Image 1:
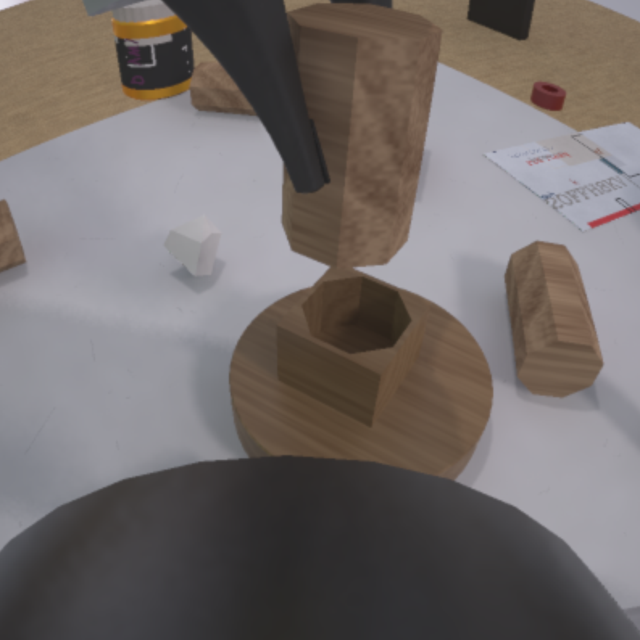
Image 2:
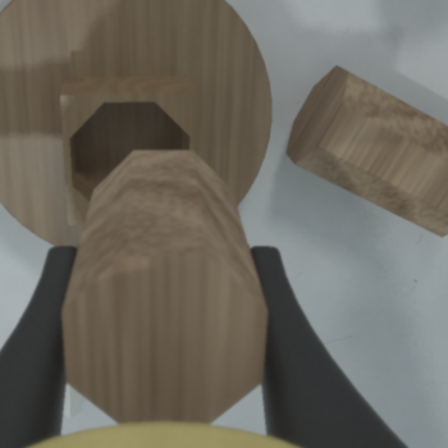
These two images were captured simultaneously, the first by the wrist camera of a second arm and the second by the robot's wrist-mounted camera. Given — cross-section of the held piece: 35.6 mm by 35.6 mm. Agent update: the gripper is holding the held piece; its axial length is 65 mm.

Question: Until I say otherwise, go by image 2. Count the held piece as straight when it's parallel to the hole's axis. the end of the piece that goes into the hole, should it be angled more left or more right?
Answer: left
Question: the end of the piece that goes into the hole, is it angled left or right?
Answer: right
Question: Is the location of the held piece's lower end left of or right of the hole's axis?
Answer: right
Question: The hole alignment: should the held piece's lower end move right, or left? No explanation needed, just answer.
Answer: left
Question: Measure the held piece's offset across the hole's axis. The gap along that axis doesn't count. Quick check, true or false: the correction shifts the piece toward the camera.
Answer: True
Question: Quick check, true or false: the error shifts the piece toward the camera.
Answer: False
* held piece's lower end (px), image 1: (344, 231)
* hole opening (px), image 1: (356, 312)
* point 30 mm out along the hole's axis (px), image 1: (363, 246)
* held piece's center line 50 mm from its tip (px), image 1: (359, 74)
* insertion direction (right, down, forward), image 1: [0.01, 0.64, 0.77]
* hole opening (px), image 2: (130, 161)
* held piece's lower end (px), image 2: (163, 216)
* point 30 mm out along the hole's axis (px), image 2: (133, 193)
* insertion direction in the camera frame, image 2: [-0.07, -0.42, 0.90]
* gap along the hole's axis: 39.1 mm
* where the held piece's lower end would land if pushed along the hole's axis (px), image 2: (154, 172)
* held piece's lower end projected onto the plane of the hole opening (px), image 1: (337, 321)
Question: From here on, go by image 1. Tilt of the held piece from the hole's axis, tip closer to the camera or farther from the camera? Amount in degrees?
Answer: closer, 3.5 deg
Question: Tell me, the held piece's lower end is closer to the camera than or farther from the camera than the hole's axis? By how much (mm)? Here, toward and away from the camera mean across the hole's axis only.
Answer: closer, 5.0 mm
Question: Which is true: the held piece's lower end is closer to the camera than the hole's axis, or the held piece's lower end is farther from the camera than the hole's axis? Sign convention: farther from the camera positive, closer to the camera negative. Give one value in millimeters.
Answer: -5.0
